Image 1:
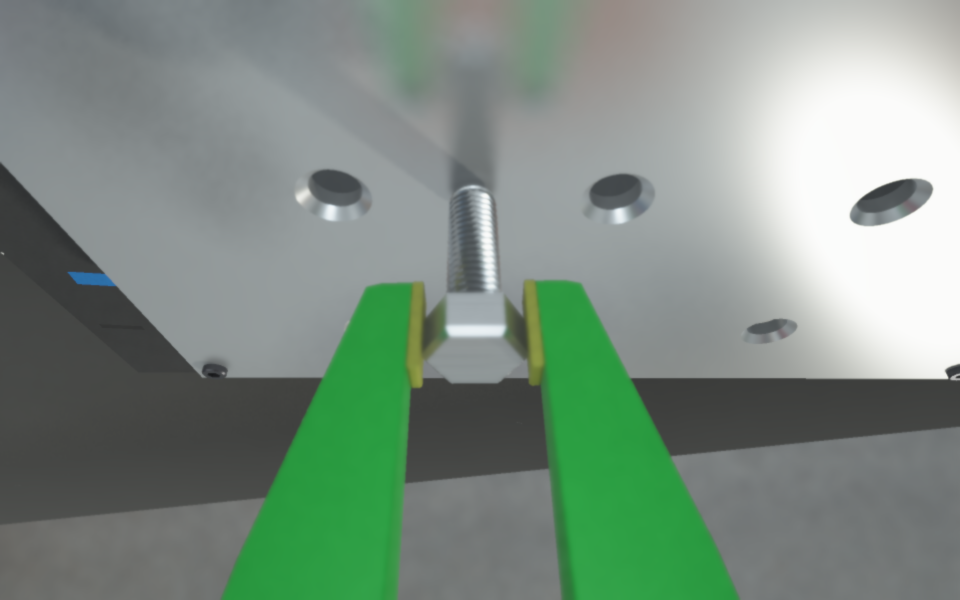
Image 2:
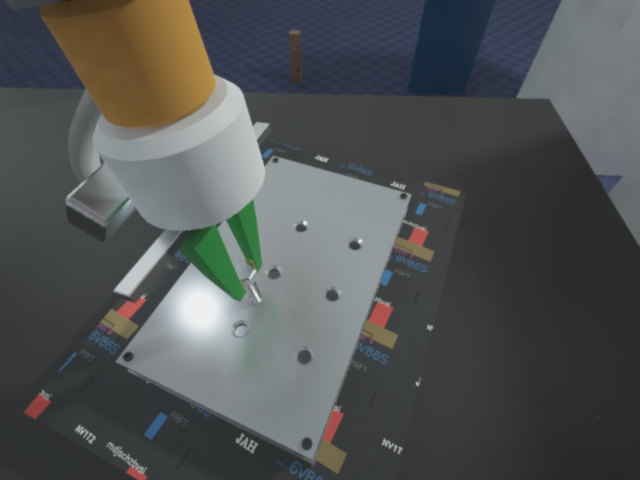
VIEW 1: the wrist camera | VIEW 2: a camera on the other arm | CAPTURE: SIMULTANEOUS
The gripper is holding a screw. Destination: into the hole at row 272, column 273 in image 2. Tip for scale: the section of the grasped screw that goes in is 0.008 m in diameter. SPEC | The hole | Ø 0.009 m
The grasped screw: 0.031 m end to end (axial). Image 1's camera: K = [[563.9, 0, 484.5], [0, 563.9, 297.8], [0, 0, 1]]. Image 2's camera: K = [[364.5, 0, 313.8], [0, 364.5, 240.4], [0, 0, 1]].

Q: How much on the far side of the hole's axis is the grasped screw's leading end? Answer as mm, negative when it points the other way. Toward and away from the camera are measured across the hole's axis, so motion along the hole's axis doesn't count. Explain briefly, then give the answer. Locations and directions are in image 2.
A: Image 2: tip at [256, 298], hole at [273, 272]
Image 1: tip at [472, 203], hole at [617, 200]
Let g be the gap along the axis, d the offset away from image 2's camera, and s the offset to the right in image 2
s ≈ -15.5 mm
In image 2 it looks -15.5 mm out along the axis: 0.55 g + 0.83 d + 0.04 s = -15.5
In image 1 it looks -4.6 mm out along the axis: 0.76 g - 0.21 d + 0.62 s = -4.6
Solving: g = 1.4 mm, d = -18.8 mm
Final answer: -18.8
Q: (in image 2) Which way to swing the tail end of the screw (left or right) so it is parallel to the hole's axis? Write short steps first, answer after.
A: Tip at [256, 298]
30 mm back along its center line: [244, 273]
If it were straight, that would be at [250, 275]
The difference has a component of 5.1 px left
At about 1.64 px/mm, that's 5.1 / 1.64 = 3.1 mm
Its tail end leans asin(3.1 / 30) = 6° that way, so its tip points right
Final answer: right
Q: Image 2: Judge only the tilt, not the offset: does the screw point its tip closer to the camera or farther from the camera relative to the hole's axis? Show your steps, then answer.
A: If it were straight, the screw would be seen about 30° from end-on
It's seen about 36° from end-on
Its tail end leans 36 - 30 = 6° farther from the camera, so its tip points closer to the camera
Final answer: closer
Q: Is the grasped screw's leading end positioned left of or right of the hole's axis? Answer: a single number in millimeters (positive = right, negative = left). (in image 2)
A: -15.5
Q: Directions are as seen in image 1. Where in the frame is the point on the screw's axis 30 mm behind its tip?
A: [475, 352]
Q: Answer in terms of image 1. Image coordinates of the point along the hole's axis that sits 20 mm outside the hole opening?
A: [635, 300]
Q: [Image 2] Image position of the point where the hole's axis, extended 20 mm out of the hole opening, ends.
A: [271, 256]
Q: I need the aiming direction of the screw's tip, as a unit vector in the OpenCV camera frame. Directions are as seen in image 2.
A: [0.14, 0.65, 0.74]
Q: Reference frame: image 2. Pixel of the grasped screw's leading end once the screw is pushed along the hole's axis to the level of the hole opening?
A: [257, 299]
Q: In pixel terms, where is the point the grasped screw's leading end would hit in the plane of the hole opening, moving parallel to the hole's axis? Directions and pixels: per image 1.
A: [472, 196]
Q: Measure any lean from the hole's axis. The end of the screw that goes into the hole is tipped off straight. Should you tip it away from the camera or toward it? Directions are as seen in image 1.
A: toward
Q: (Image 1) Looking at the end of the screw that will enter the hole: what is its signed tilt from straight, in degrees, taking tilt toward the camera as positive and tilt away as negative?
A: -8°
